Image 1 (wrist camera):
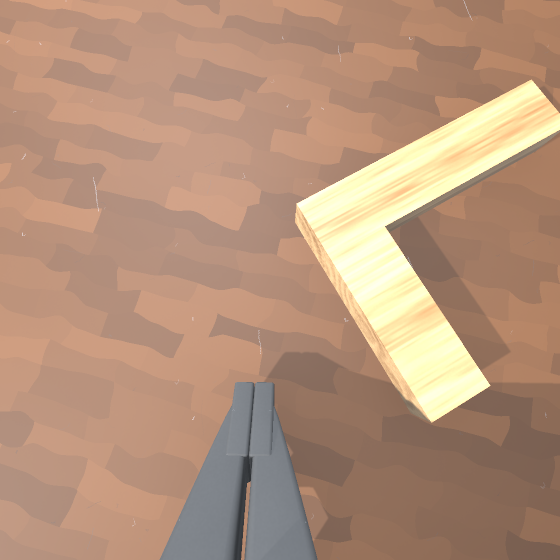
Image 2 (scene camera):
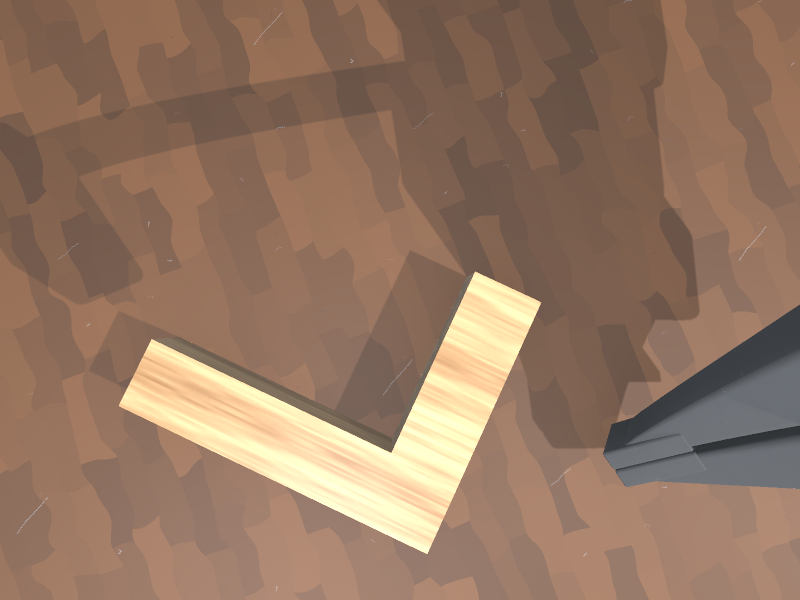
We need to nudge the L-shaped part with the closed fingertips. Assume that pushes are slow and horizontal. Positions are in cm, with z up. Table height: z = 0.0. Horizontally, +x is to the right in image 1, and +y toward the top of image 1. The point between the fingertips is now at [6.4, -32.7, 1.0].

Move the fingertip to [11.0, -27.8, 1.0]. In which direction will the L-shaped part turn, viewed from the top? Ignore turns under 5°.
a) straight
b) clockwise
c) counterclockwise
a

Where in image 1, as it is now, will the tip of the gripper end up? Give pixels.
[368, 275]
